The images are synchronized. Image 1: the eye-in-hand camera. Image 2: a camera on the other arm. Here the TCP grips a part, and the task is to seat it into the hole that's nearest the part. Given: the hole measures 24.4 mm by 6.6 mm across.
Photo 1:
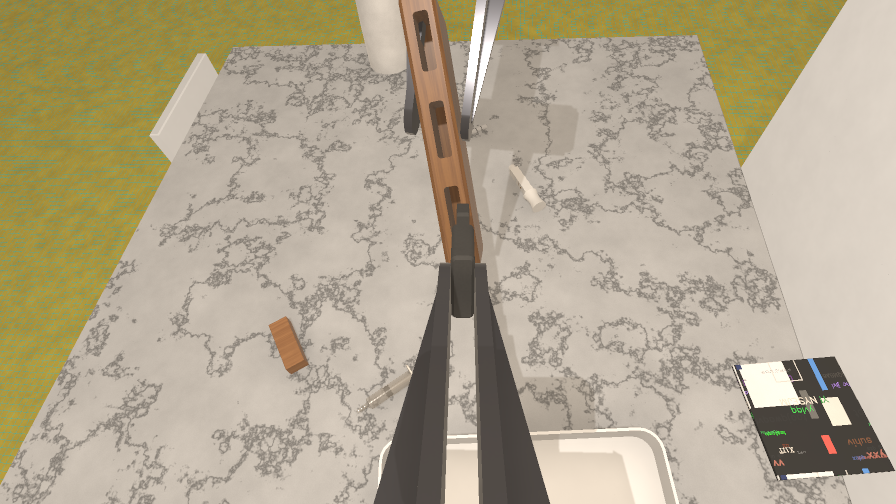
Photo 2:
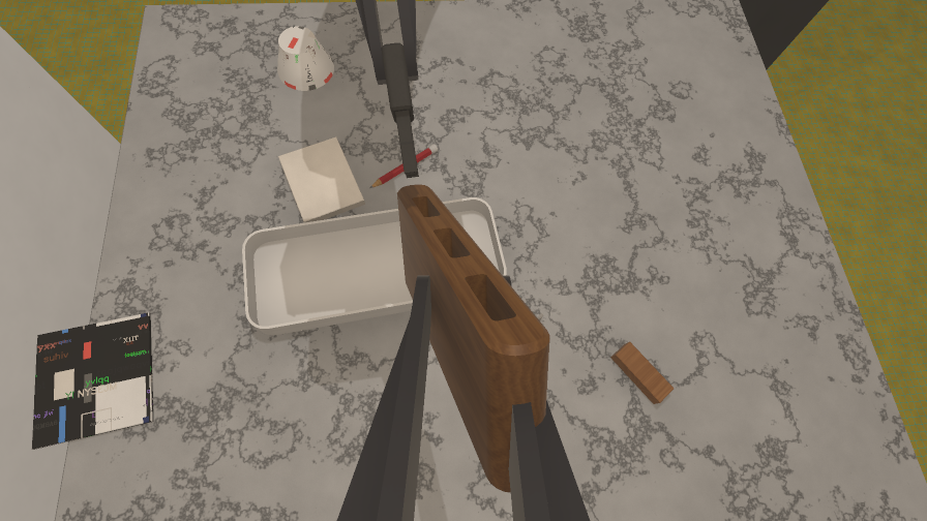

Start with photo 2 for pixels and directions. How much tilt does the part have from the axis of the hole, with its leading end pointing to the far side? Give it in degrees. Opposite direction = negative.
-22
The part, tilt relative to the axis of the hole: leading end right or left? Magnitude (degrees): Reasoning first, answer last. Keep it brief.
Leading end at (411, 174)
30 mm back along its center line: (400, 96)
If it were straight, that would be at (405, 94)
The difference has a component of 5.8 px left
At about 2.69 px/mm, that's 5.8 / 2.69 = 2.2 mm
Its tail end leans asin(2.2 / 30) = 4° that way, so its leading end points right
Final answer: right, 4°
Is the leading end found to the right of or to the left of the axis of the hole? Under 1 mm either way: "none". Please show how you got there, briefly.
Leading end at (411, 174), hole at (425, 206)
Gap along the axis ≈ 11.9 mm
Pushed straight in, it lands at (414, 203)
Its miss has a component of 11.1 px left
Scale that way ≈ 2.52 px/mm
Offset = 11.1 / 2.52 = 4.4 mm
Final answer: left
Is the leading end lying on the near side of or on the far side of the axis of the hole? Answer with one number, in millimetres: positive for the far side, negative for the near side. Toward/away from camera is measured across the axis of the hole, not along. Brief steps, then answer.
Leading end at (411, 174), hole at (425, 206)
Gap along the axis ≈ 11.9 mm
Pushed straight in, it lands at (414, 203)
Its miss has a component of 3.2 px to the far side
Scale that way ≈ 0.84 px/mm
Offset = 3.2 / 0.84 = 3.8 mm
Final answer: 3.8
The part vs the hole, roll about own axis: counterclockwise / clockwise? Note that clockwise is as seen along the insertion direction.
clockwise
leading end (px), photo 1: (462, 225)
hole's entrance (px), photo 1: (455, 213)
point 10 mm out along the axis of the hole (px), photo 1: (453, 215)
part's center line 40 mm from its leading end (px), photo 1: (462, 280)
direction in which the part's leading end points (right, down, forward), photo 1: [0.03, -0.54, 0.84]
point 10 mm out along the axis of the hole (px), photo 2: (423, 181)
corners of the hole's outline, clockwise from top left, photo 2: (411, 197), (426, 195), (441, 215), (424, 217)
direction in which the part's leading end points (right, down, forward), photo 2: [0.14, 0.99, 0.09]
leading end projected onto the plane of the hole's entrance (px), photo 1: (464, 221)
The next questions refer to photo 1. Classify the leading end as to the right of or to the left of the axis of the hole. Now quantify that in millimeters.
right, 4.4 mm
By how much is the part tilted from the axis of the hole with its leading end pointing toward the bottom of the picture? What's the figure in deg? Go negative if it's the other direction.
-22
